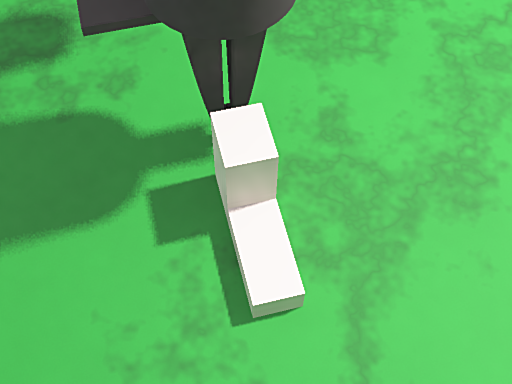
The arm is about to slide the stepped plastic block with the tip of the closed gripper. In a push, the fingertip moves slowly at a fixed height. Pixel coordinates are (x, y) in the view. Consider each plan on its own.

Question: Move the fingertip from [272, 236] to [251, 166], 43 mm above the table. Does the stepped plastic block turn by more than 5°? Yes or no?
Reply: No

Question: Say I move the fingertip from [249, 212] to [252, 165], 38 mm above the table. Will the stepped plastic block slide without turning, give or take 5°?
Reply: Yes.

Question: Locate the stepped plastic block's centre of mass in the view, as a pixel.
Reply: [251, 196]
